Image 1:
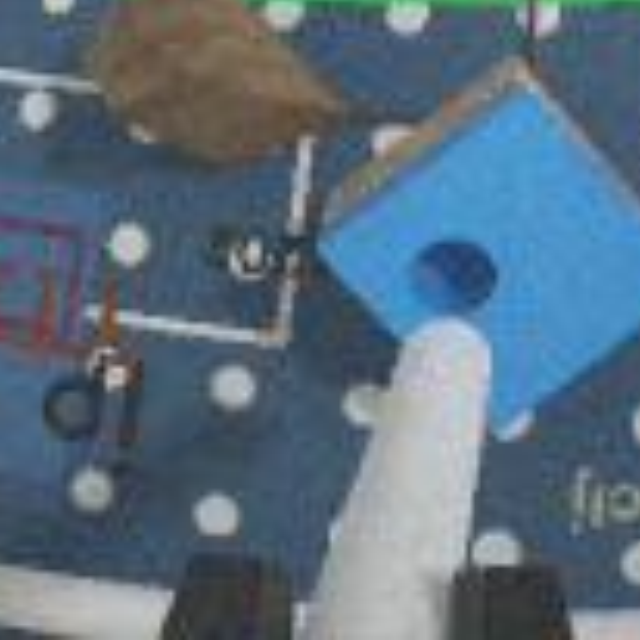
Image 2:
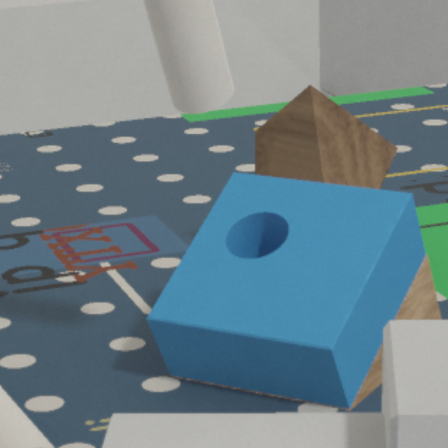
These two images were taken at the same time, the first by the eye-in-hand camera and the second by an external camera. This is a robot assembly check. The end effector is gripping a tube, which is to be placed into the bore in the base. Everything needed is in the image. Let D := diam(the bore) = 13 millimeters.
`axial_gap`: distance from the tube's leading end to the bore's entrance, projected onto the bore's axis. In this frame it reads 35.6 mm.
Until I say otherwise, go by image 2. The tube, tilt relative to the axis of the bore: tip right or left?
left

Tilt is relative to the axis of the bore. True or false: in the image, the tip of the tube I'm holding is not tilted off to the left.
False

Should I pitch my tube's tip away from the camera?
Yes.

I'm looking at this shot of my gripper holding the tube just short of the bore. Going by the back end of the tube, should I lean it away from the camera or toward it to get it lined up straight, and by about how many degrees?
Toward the camera, 3.7°

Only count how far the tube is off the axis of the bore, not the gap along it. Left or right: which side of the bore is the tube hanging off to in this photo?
left

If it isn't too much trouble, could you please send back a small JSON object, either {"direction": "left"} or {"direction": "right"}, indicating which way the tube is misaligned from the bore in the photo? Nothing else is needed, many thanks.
{"direction": "left"}

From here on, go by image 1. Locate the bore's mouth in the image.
[453, 277]

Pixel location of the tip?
[445, 359]

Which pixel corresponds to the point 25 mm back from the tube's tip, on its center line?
[432, 414]

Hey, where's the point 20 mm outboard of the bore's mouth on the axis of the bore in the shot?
[452, 316]

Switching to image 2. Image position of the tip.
[202, 94]

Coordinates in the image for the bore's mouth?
[257, 235]

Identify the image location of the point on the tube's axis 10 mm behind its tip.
[190, 46]

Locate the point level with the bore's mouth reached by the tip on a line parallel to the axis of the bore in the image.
[250, 235]

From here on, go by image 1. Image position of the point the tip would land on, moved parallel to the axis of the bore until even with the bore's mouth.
[447, 284]
